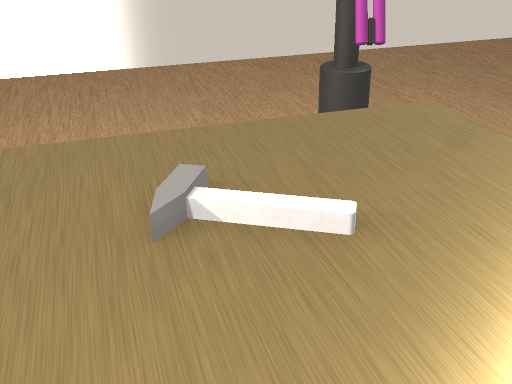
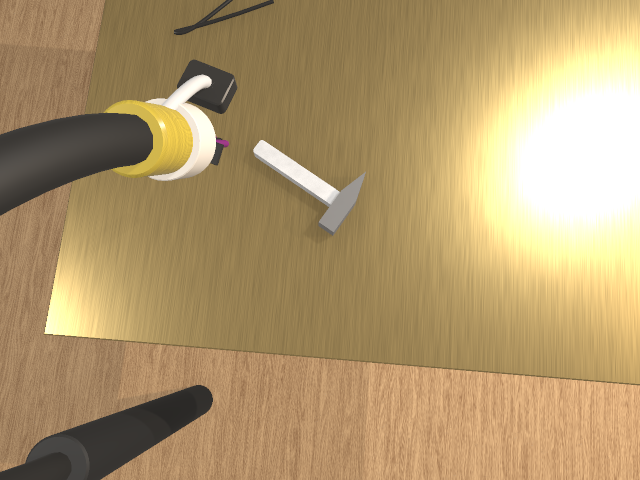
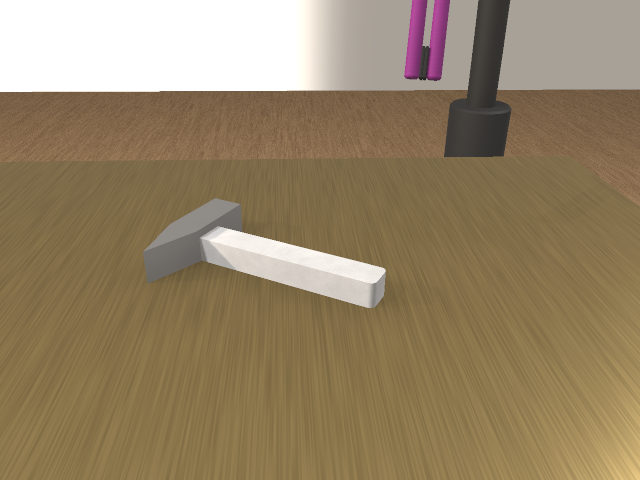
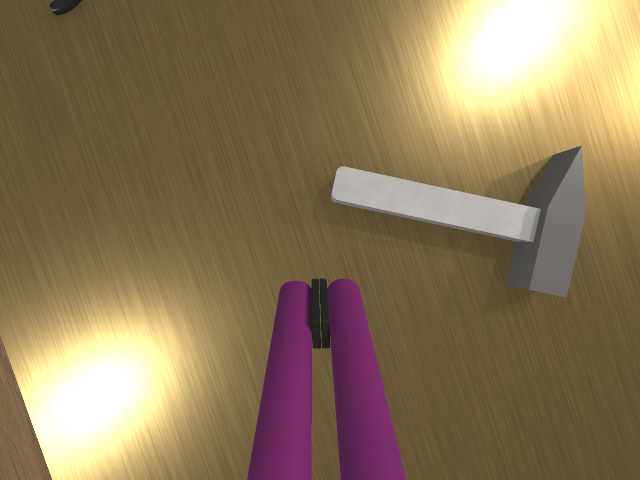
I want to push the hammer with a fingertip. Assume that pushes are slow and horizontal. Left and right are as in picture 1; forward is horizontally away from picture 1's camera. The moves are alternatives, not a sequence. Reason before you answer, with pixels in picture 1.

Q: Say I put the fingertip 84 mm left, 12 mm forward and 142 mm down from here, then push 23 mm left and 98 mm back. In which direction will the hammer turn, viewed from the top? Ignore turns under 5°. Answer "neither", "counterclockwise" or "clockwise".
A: Center of mass: (186, 196)
Path: (271, 191) to (245, 243)
Looking along the push, its line passes 71 mm left of the center of mass.
Pushing on the left turns it clockwise.
Answer: clockwise

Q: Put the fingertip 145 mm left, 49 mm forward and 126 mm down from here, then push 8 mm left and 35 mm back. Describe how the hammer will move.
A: Center of mass: (186, 196)
Path: (211, 162) to (200, 176)
Looking along the push, its line passes 4 mm left of the center of mass.
That leaves almost no lever to turn it.
Answer: It slides along with almost no turn.

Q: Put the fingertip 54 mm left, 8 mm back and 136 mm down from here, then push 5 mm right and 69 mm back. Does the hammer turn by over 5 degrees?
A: Center of mass: (186, 196)
Path: (303, 193) to (315, 230)
Looking along the push, its line passes 110 mm left of the center of mass.
Pushing on the left turns it clockwise.
Answer: Yes.
